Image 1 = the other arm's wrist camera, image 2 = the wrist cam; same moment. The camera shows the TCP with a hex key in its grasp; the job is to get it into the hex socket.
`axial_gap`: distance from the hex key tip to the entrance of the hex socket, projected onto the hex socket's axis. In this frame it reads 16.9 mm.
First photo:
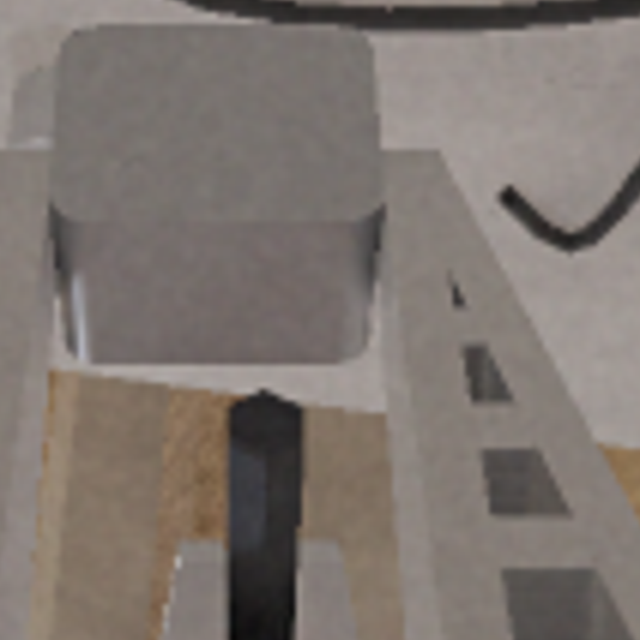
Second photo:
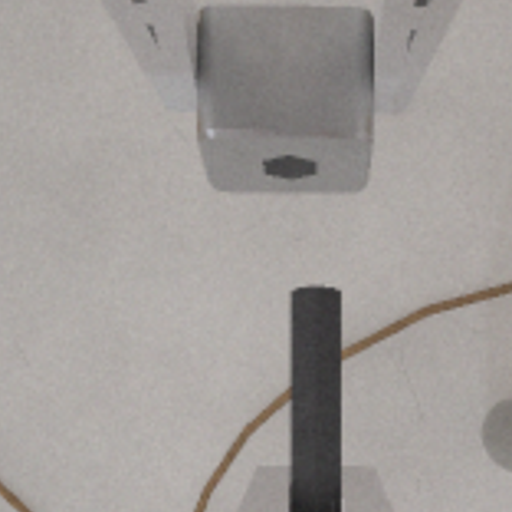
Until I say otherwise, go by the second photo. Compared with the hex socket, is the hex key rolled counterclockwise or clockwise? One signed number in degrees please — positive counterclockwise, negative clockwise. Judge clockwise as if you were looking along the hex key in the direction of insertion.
0
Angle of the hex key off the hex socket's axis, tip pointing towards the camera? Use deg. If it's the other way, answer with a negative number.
0
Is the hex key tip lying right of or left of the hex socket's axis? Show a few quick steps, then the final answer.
Tip at x=316, y=292, hex socket at x=289, y=167
Gap along the axis ≈ 16.9 mm
Pushed straight in, it lands at x=317, y=160
Its miss has a component of 27.1 px right
Scale that way ≈ 7.85 px/mm
Offset = 27.1 / 7.85 = 3.5 mm
Answer: Right
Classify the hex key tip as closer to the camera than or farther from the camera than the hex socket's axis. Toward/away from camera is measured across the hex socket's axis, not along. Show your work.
The second photo: tip at x=316, y=292, hex socket at x=289, y=167
The first photo: tip at x=265, y=422, hex socket at x=222, y=267
Let g be the gap along the axis, d the offset away from the second photo's camera, and s the offset to the right in the second photo
s ≈ 3.5 mm
In the second photo it looks 14.6 mm out along the axis: 0.92 g + 0.39 d - 0.01 s = 14.6
In the first photo it looks 12.4 mm out along the axis: 0.63 g - 0.77 d - 0.01 s = 12.4
Solving: g = 16.9 mm, d = -2.3 mm
Answer: Closer
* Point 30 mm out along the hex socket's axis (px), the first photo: x=221, y=487
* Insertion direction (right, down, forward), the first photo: [0.00, -0.66, -0.76]
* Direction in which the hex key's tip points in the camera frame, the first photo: [0.00, -0.66, -0.76]
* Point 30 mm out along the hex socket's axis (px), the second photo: x=288, y=400
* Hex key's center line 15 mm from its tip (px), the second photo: x=315, y=411
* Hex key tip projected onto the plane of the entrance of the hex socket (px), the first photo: x=270, y=290
